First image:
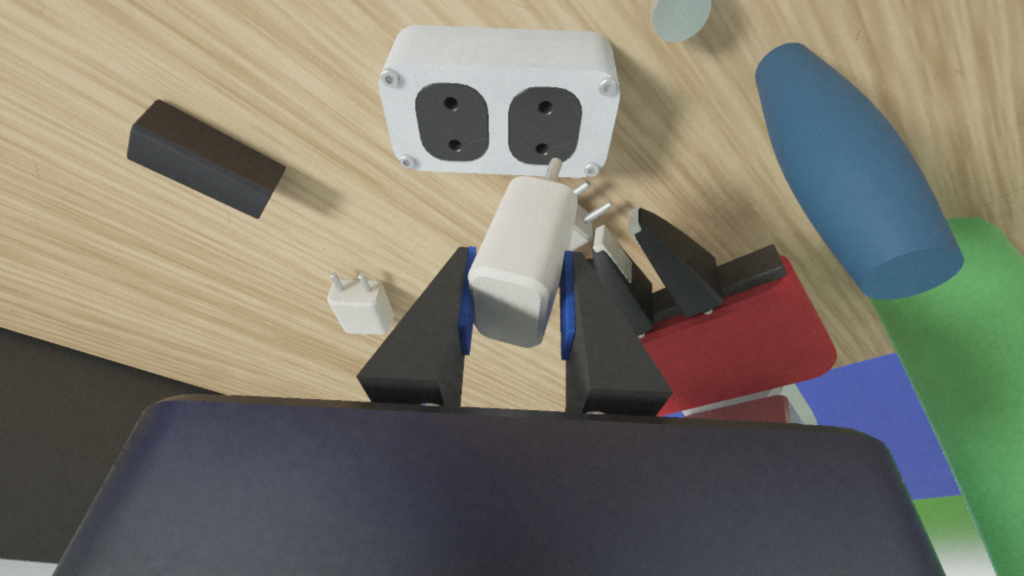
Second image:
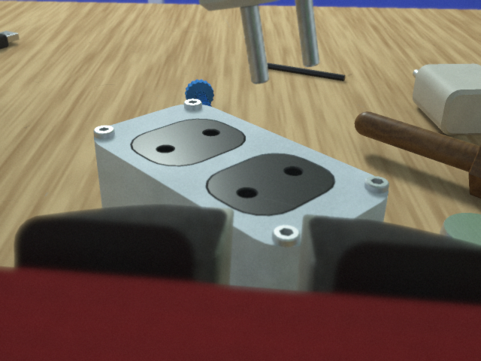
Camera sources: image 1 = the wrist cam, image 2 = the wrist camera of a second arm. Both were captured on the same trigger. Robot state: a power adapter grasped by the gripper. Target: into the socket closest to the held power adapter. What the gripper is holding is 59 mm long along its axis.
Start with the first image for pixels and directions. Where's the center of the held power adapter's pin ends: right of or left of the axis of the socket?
right
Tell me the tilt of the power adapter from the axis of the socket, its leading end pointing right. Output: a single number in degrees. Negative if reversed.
+14
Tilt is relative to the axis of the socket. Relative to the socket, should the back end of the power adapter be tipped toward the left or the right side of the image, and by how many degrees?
Toward the right side, 14 degrees
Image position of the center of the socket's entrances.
(543,129)
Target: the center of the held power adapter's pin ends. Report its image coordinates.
(554,183)
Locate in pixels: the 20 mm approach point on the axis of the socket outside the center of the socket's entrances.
(543,160)
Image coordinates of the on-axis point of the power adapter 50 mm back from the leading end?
(514,290)
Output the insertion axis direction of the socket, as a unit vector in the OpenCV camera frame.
[0.05, -0.80, 0.60]
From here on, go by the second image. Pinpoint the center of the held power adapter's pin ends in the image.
(287,73)
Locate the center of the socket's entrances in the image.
(271,181)
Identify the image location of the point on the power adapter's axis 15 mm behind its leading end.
(278,12)
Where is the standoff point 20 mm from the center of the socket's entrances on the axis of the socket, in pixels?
(274,115)
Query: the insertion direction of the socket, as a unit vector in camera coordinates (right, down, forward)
[-0.02, 0.87, 0.49]
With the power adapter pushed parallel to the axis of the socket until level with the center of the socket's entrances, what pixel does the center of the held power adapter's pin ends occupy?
(280,186)
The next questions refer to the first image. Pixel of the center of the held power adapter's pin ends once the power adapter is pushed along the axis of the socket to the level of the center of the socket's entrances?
(553,130)
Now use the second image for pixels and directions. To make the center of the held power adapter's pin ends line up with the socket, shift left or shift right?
left
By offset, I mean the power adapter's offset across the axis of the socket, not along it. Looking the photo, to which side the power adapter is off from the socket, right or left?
Right
